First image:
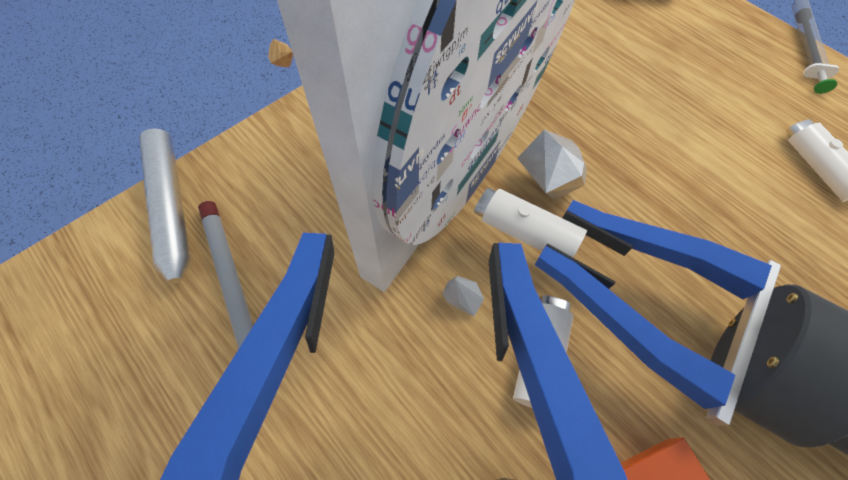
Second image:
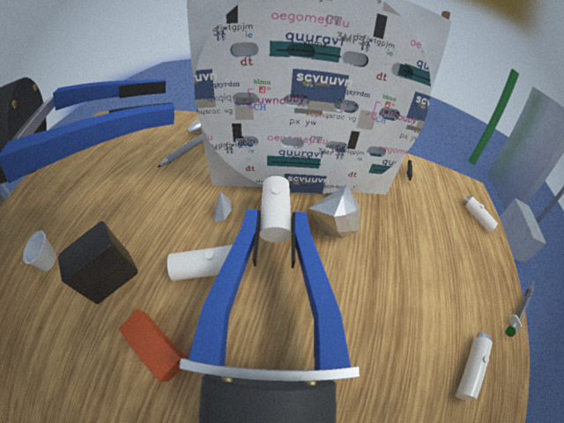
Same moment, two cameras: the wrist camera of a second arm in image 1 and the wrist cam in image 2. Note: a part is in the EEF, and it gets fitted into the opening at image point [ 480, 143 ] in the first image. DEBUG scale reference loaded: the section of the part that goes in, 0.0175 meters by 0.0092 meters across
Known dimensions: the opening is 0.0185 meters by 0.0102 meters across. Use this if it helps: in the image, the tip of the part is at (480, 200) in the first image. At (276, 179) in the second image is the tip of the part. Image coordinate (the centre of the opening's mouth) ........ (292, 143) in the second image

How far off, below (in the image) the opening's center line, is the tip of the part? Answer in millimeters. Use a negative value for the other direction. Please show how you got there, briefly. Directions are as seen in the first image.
Tip at (480, 200), opening at (480, 143)
Gap along the axis ≈ 11.4 mm
Pushed straight in, it lands at (463, 190)
Its miss has a component of 49.4 px toward the bottom of the picture
Scale that way ≈ 1.88 px/mm
Offset = 49.4 / 1.88 = 26.3 mm
Answer: 26.3
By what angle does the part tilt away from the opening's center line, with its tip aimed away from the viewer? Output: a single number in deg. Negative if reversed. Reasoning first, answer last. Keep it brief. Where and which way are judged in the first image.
If it were straight, the part would be seen about 81° from end-on
It's seen about 80° from end-on
Its rear end leans 81 - 80 = 1° toward the viewer, so its tip points away from the viewer
Answer: 1
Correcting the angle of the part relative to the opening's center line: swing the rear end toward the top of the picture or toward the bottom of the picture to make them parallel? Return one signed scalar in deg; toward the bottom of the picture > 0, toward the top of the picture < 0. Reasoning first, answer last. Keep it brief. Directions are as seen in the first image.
Tip at (480, 200)
50 mm back along its center line: (564, 241)
If it were straight, that would be at (562, 244)
The difference has a component of 3.6 px toward the top of the picture
At about 1.89 px/mm, that's 3.6 / 1.89 = 1.9 mm
Its rear end leans asin(1.9 / 50) = 2° that way, so its tip points toward the bottom of the picture
Answer: 2
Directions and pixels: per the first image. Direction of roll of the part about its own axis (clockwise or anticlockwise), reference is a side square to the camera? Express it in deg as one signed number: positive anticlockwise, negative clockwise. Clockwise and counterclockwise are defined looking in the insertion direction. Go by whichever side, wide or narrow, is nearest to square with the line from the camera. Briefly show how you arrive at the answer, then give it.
Across its tip, its midline runs from (473, 211) to (487, 189)
Square to the camera, that would run from (474, 213) to (487, 186)
So it's rolled about 31° clockwise
Answer: -31
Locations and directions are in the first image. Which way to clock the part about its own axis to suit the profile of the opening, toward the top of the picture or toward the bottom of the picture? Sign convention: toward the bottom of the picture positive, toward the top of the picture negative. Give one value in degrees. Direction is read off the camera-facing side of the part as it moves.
0
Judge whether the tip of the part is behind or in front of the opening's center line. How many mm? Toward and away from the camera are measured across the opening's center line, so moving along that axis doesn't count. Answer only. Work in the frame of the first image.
18.0 mm behind
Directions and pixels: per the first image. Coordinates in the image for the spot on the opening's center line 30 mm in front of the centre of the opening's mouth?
(532, 170)
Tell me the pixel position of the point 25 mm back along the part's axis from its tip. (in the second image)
(275, 200)
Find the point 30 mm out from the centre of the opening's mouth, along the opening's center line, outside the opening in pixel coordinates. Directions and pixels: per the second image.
(293, 166)
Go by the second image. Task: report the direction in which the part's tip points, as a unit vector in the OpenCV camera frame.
[-0.01, -0.74, 0.67]
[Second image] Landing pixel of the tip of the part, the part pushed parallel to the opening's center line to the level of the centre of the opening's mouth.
(276, 170)
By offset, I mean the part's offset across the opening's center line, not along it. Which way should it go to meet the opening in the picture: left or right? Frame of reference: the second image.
Right
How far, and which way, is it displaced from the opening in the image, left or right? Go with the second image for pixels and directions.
13.2 mm left
